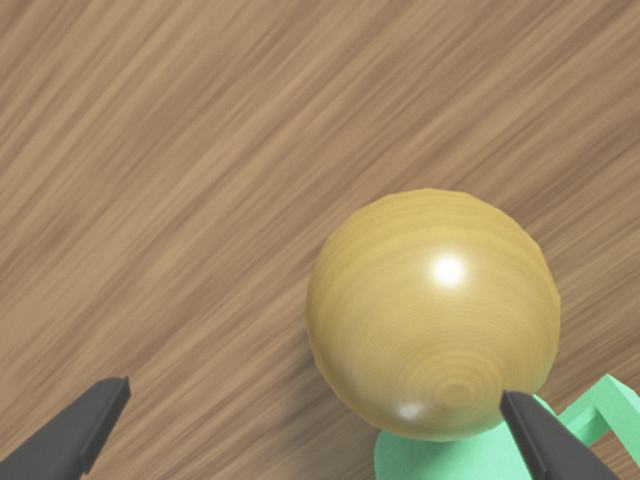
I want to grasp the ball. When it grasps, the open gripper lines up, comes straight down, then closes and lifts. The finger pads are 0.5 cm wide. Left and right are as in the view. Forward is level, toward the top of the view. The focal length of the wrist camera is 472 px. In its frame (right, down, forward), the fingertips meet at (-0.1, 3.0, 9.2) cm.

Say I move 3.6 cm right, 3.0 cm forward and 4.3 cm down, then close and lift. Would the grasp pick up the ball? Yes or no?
No

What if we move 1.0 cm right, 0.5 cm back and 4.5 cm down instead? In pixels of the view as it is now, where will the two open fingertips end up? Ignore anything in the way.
(229, 292) and (481, 300)

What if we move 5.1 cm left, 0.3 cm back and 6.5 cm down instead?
(53, 254) and (275, 262)

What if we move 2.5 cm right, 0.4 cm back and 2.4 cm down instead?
(270, 331) and (567, 341)
